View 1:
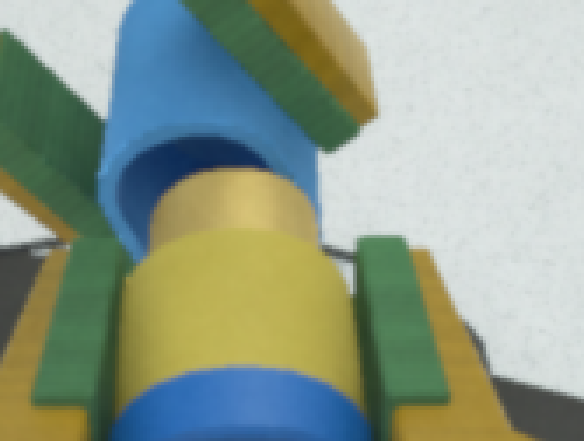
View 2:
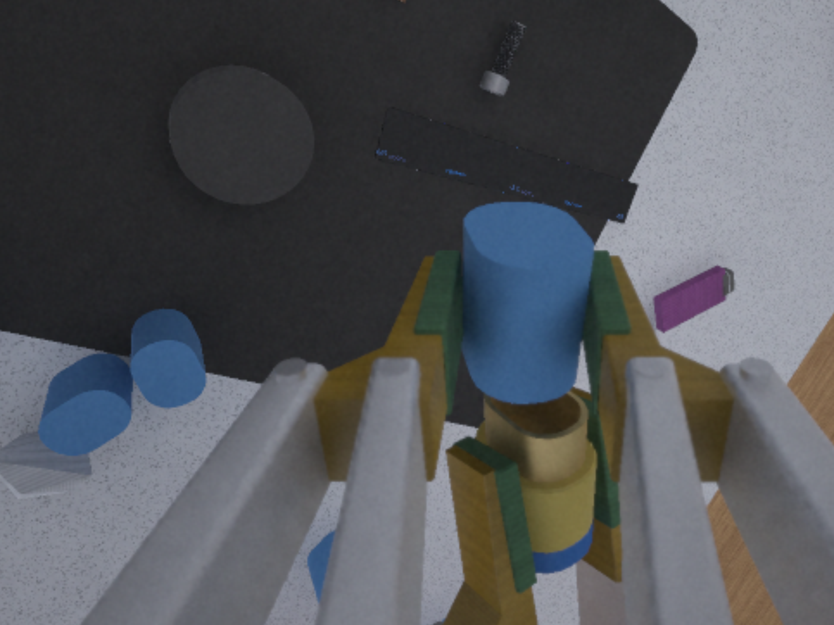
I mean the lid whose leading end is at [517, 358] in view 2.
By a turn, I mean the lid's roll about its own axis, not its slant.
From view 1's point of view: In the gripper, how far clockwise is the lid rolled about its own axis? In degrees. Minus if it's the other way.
16
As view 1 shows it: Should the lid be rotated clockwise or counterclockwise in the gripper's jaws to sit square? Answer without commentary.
counterclockwise
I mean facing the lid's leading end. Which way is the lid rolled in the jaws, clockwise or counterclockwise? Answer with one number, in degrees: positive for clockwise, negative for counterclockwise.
16
